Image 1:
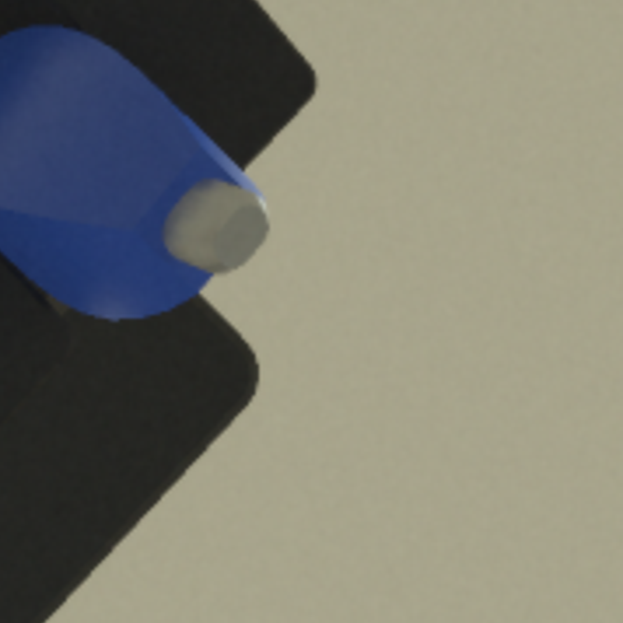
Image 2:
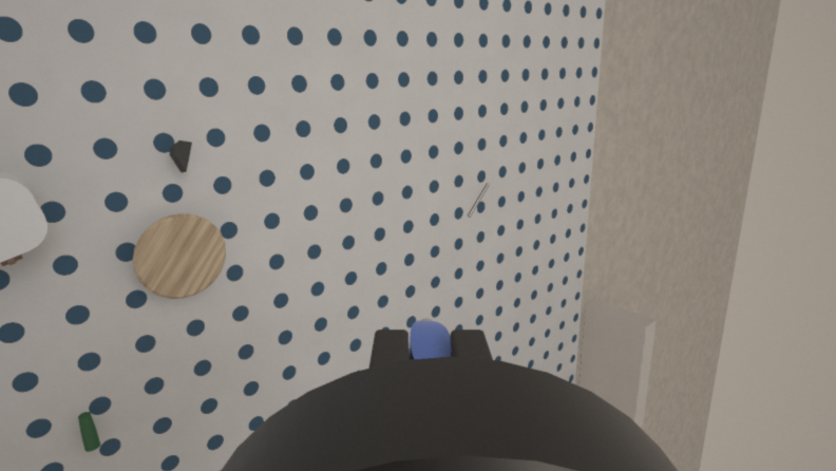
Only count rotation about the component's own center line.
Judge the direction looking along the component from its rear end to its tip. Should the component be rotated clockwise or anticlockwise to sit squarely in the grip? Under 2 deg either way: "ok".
Anticlockwise
